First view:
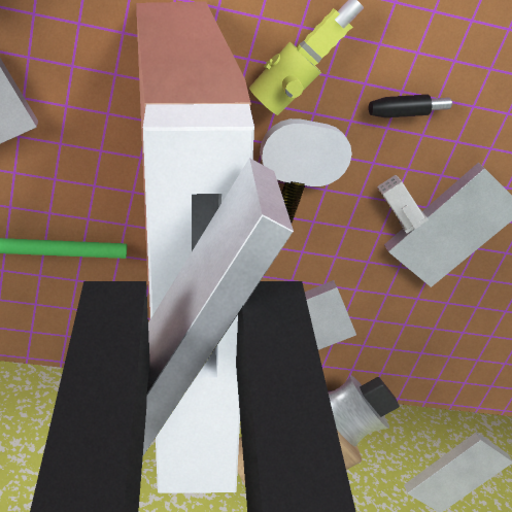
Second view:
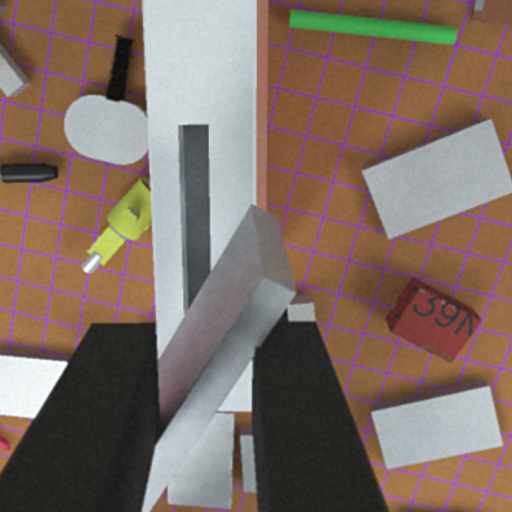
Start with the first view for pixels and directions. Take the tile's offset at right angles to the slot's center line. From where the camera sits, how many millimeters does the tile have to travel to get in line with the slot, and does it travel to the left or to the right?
1.5 mm, to the right
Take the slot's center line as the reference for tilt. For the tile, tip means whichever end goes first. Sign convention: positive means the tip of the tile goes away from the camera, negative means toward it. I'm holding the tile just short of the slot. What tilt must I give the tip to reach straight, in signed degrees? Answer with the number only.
-8
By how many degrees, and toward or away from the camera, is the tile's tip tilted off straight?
8 degrees, away from the camera.
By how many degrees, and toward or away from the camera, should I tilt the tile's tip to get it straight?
8 degrees, toward the camera.
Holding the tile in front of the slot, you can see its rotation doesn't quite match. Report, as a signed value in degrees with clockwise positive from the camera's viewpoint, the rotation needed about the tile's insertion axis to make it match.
-29 degrees
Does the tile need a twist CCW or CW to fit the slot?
It needs a 29° twist CCW.
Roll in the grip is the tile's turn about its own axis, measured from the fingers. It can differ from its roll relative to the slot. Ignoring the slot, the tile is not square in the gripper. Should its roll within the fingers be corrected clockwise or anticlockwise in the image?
Anticlockwise
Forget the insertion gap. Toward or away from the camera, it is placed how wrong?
Too much toward the camera
